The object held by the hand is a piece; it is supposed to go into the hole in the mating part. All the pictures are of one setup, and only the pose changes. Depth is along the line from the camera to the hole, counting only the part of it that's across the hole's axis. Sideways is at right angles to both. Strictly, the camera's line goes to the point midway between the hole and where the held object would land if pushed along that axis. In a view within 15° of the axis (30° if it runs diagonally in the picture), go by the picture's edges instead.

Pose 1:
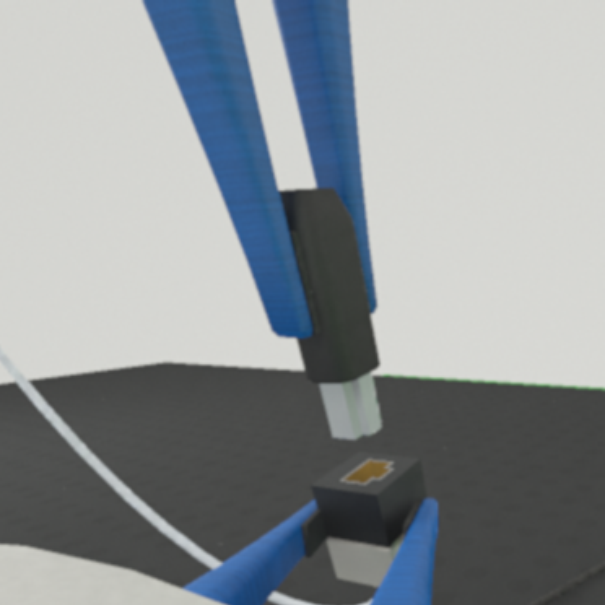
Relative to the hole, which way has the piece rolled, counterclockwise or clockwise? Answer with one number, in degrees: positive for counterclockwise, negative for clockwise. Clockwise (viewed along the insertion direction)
0
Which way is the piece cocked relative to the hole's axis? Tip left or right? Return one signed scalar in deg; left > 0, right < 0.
0
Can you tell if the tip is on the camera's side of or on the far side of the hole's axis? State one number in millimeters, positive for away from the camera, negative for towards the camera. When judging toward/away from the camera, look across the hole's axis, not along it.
0
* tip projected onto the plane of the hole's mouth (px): (367, 471)

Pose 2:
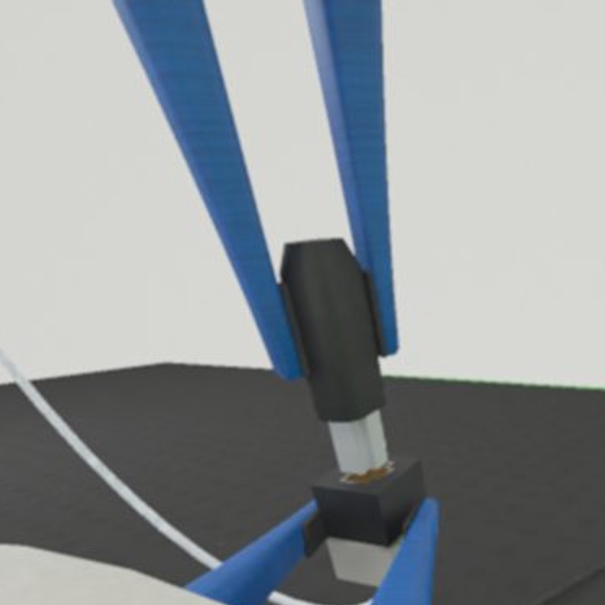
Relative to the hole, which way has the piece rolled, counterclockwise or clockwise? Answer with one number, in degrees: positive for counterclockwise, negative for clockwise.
0
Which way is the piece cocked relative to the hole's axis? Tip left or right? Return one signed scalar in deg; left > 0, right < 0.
0
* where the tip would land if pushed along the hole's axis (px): (366, 471)

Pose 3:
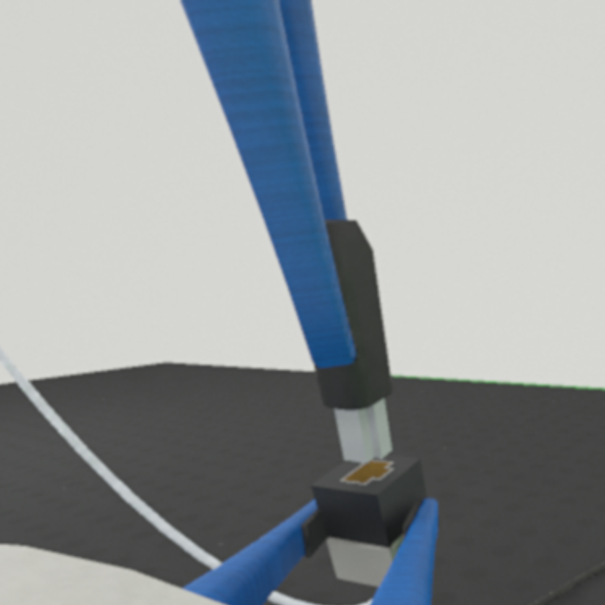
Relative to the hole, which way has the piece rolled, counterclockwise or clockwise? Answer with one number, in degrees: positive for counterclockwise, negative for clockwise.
3
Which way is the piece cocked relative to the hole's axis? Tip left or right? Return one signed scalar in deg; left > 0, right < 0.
2
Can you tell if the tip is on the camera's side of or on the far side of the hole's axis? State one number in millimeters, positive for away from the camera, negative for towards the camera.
-1
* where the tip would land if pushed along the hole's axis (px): (372, 472)

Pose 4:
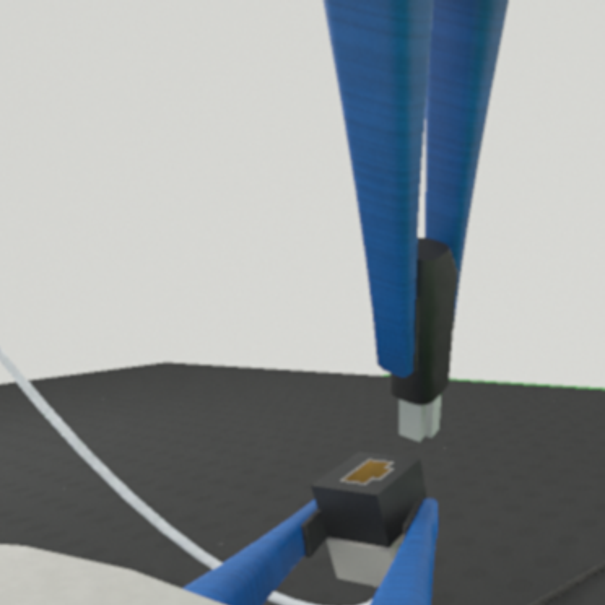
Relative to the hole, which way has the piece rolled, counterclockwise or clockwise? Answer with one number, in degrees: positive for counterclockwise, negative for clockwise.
2
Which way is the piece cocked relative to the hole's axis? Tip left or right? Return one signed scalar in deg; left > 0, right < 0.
8
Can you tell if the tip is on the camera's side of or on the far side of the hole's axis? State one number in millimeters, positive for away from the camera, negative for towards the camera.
20
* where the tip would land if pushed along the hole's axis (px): (419, 434)

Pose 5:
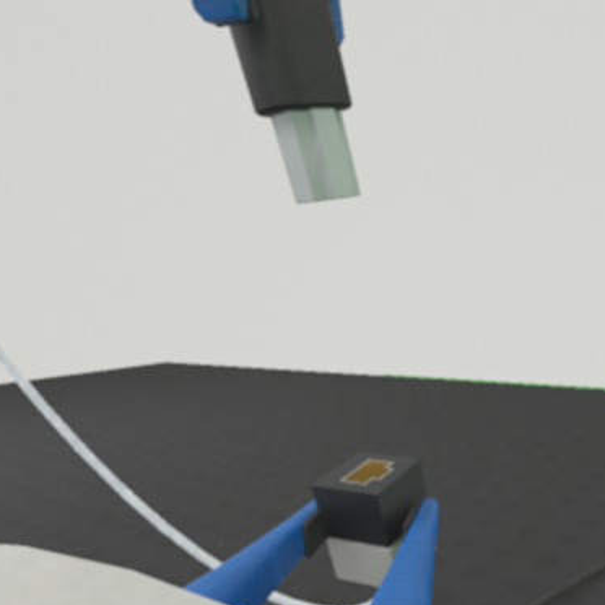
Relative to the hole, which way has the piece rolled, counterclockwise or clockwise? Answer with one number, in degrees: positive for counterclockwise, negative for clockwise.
-17
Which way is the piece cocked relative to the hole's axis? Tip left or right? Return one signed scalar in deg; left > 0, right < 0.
-4
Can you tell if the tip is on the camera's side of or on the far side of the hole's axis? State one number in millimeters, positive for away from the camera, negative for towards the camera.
-3
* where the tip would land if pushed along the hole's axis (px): (385, 472)

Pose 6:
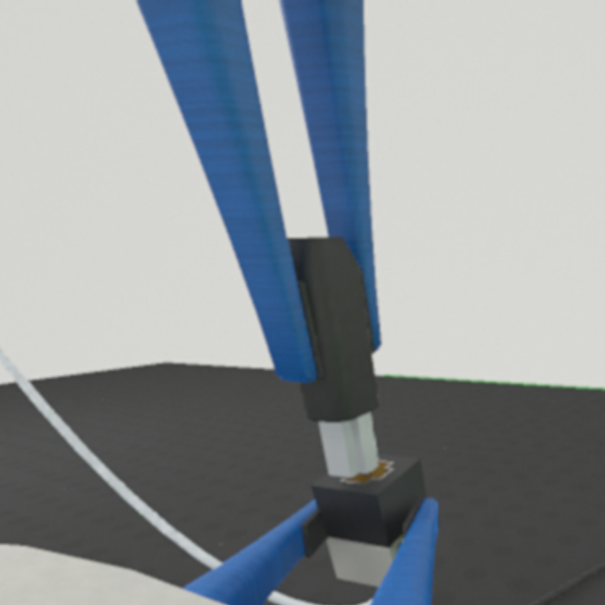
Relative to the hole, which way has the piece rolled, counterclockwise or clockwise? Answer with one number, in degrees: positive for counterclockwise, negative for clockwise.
0
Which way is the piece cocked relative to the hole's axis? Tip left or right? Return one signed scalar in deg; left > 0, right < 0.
3
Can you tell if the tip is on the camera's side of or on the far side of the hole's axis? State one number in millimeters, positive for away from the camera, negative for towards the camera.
-3
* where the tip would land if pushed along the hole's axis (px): (357, 478)

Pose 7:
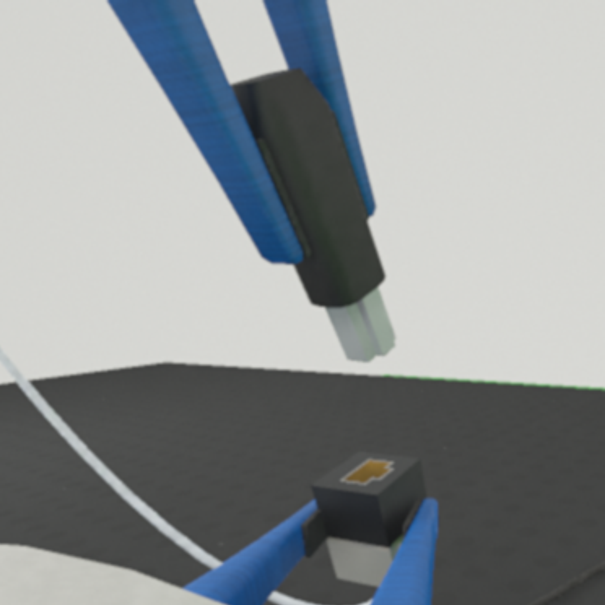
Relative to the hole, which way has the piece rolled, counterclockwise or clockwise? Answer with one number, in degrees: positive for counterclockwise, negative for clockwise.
-7
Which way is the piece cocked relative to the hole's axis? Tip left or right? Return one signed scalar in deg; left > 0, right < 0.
-10
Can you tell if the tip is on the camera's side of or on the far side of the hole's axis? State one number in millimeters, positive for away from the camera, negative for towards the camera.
2
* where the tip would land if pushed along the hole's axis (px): (394, 463)

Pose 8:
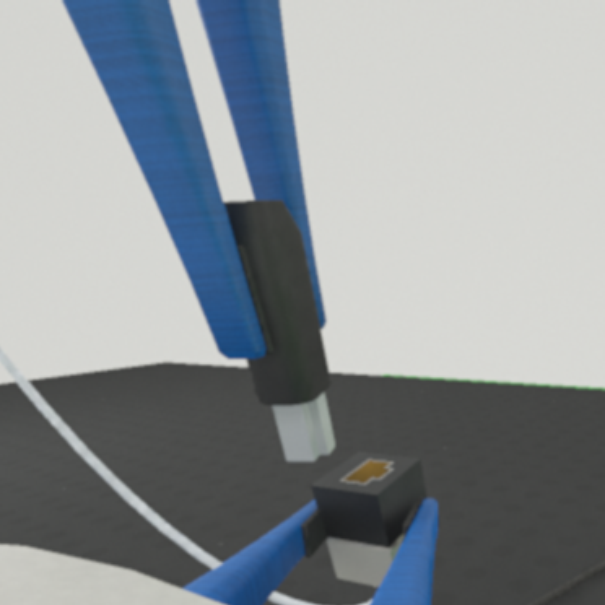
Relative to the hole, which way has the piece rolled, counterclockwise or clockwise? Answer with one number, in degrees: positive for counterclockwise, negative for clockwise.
19
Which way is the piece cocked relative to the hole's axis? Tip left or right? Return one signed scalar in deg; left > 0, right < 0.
2
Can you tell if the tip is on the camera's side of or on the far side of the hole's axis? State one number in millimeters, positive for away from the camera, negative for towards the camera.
-4
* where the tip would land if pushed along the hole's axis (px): (320, 487)
